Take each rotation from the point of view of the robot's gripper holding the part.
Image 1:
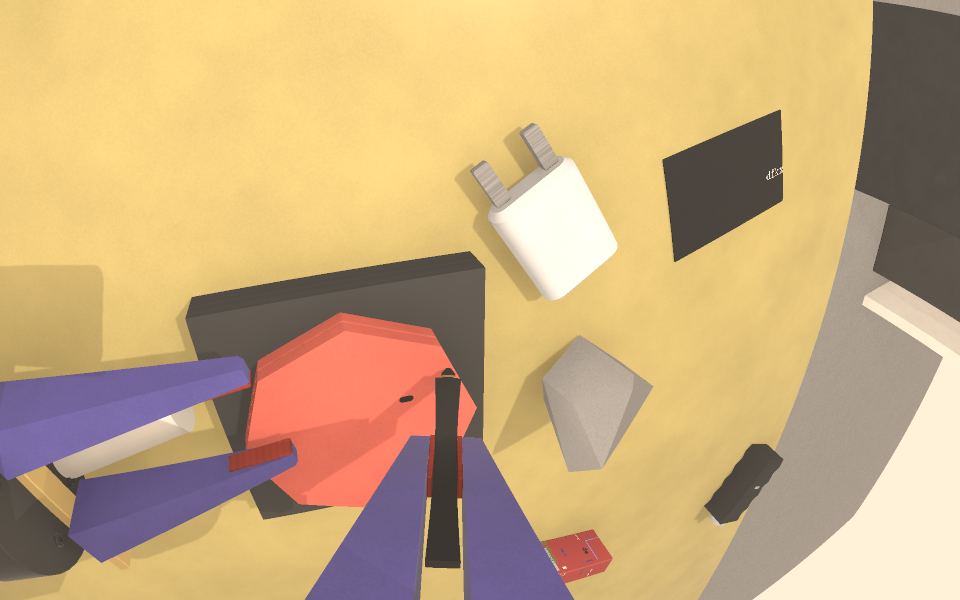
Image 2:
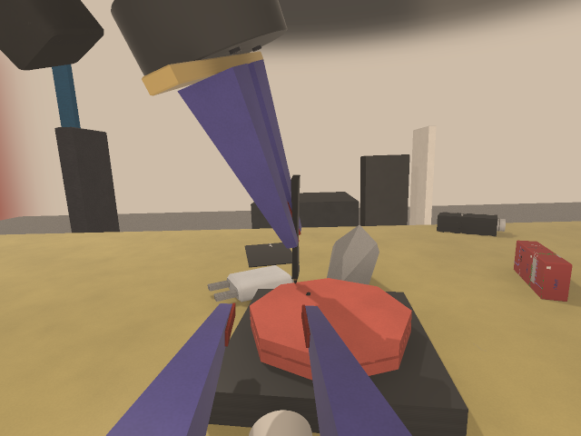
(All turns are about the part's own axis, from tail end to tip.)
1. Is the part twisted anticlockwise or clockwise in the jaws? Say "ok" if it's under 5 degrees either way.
ok
